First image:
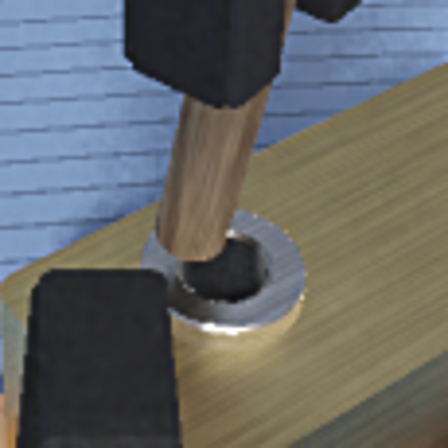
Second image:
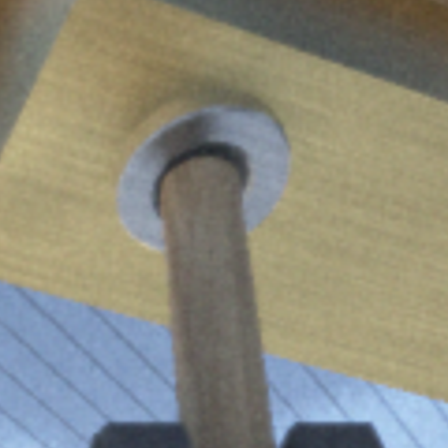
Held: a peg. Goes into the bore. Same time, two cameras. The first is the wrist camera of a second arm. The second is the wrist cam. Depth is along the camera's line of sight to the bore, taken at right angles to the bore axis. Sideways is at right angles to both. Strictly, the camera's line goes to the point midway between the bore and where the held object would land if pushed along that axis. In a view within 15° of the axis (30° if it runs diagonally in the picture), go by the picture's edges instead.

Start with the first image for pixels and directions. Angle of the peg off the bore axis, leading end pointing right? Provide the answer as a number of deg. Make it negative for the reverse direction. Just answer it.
-5
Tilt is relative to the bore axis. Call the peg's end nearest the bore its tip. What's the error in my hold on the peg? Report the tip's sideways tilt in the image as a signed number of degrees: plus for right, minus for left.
-5°
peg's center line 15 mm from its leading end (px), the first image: (208, 162)
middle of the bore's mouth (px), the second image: (203, 187)
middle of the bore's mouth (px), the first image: (224, 265)
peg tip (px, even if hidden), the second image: (198, 181)
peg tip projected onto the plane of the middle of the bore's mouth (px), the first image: (186, 262)
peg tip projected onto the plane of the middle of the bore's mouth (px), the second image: (190, 158)
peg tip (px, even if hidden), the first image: (189, 236)
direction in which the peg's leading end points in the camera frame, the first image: [-0.06, 0.46, 0.89]
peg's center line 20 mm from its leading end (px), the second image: (212, 312)
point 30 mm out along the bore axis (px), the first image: (247, 82)
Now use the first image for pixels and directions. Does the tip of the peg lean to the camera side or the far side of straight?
It leans to the far side, by 8°.
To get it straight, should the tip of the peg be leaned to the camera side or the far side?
Lean it 8° to the camera side.
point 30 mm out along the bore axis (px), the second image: (259, 353)
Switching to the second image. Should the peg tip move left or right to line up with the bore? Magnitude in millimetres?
0.3 mm right
